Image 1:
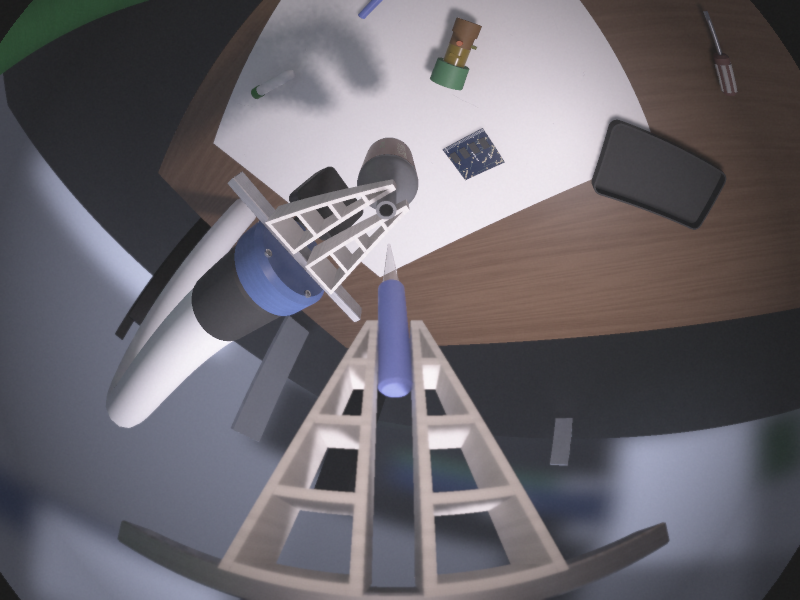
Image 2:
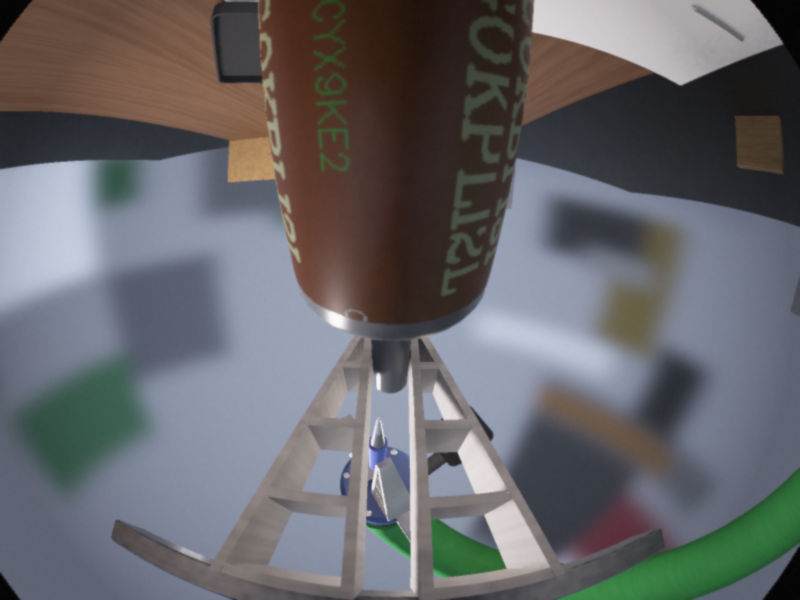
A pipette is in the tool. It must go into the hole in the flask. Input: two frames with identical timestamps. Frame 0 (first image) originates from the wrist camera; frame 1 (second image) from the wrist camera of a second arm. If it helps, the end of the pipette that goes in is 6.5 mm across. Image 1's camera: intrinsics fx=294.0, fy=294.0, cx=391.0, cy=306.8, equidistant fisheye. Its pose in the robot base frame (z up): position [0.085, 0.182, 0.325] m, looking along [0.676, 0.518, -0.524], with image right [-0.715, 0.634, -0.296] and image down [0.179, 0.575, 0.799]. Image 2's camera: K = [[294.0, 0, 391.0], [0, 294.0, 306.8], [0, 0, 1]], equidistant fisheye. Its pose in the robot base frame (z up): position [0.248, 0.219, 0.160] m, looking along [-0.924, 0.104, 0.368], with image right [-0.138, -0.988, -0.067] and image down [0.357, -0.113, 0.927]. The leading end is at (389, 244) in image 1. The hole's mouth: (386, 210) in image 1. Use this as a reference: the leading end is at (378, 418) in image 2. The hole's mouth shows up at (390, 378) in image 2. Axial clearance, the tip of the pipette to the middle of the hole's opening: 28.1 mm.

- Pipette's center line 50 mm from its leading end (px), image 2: (377, 455)
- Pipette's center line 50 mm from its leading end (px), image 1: (393, 333)
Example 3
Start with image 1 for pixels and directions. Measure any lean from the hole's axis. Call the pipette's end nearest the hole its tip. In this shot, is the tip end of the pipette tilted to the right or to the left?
It's tilted to the left.
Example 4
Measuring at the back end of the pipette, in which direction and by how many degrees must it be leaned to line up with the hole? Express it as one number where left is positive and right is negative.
+2°
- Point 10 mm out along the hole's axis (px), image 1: (385, 218)
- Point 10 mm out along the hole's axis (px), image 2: (390, 394)
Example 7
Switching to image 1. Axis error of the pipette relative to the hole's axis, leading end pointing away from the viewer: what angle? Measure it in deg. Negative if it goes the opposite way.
-1
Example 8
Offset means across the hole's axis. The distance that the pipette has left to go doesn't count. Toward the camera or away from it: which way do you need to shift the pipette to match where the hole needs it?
Toward
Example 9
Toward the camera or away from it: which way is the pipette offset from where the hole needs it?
Away
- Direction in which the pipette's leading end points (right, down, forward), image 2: [0.05, -0.71, -0.70]
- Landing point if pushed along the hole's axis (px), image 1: (389, 217)
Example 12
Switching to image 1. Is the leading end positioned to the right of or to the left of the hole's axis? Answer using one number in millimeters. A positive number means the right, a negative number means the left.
2
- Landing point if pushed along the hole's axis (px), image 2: (376, 379)
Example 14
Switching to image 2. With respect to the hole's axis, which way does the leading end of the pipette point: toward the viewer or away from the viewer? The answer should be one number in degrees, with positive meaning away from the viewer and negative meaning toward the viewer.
-1
